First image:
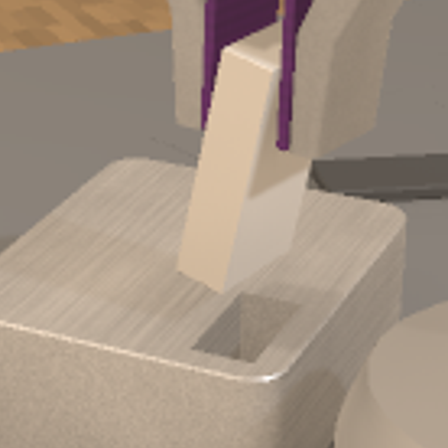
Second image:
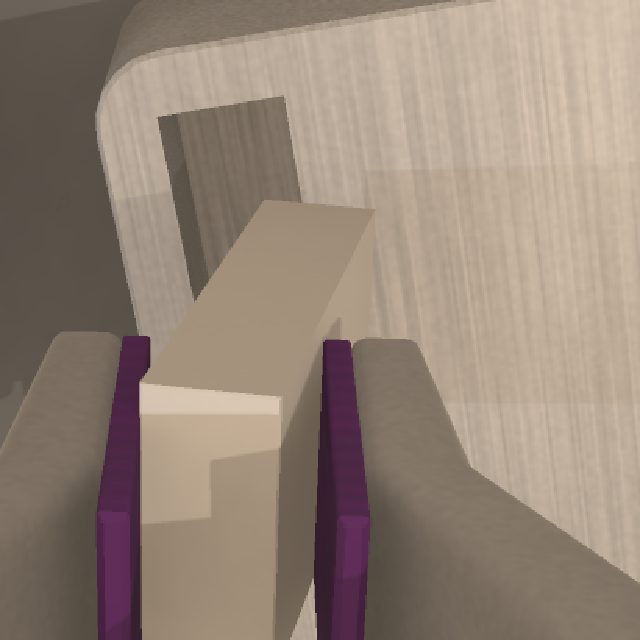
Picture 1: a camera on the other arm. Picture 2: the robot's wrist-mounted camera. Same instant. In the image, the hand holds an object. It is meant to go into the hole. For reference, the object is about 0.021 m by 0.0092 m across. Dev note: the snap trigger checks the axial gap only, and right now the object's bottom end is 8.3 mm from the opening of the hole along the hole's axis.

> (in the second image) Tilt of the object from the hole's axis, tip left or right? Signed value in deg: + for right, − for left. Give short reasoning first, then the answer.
Tip at [315, 324]
30 mm back along its center line: [241, 472]
If it were straight, that would be at [325, 479]
The difference has a component of 83.8 px left
At about 14.32 px/mm, that's 83.8 / 14.32 = 5.9 mm
Its rear end leans asin(5.9 / 30) = 11° that way, so its tip points right
=> 11

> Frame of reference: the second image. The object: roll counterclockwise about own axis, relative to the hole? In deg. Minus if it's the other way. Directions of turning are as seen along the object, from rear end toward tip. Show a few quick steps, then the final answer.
Across its tip, its midline runs from [261, 319] to [369, 329]
Matched to the hole, that would run from [262, 329] to [368, 319]
So it's rolled about 11° clockwise
=> -11

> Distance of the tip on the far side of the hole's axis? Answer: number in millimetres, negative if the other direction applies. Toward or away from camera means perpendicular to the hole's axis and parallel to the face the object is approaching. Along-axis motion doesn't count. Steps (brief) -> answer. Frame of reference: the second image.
The second image: tip at [315, 324], hole at [243, 233]
The first image: tip at [233, 259], hole at [247, 326]
Let g be the gap along the axis, d the offset away from the second image's camera, and s the offset to the right in the second image
s ≈ 5.9 mm
In the second image it looks 7.3 mm out along the axis: 0.31 g + 0.95 d - 0.05 s = 7.3
In the first image it looks 10.8 mm out along the axis: 0.89 g + 0.4 d + 0.22 s = 10.8
Solving: g = 8.3 mm, d = 5.3 mm
=> 5.3

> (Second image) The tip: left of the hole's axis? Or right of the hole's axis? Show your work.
Tip at [315, 324], hole at [243, 233]
Gap along the axis ≈ 8.3 mm
Pushed straight in, it lands at [313, 290]
Its miss has a component of 68.3 px right
Scale that way ≈ 11.49 px/mm
Offset = 68.3 / 11.49 = 5.9 mm
=> Right

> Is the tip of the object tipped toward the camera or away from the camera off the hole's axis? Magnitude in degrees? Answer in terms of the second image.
1° away

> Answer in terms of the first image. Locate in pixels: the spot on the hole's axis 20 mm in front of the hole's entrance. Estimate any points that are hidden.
[251, 214]

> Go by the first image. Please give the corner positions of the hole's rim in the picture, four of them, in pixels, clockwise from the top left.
[241, 292], [302, 304], [253, 363], [189, 349]

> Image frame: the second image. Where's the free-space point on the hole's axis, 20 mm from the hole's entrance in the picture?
[241, 316]

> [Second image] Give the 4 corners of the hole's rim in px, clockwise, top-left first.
[156, 116], [284, 95], [325, 344], [206, 363]

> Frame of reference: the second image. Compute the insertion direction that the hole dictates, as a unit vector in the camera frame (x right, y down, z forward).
[-0.02, -0.44, 0.90]

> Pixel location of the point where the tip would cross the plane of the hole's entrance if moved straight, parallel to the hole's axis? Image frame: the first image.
[232, 304]

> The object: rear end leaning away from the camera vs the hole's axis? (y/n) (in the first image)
No

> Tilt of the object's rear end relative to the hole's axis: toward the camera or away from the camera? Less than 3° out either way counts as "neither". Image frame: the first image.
Toward
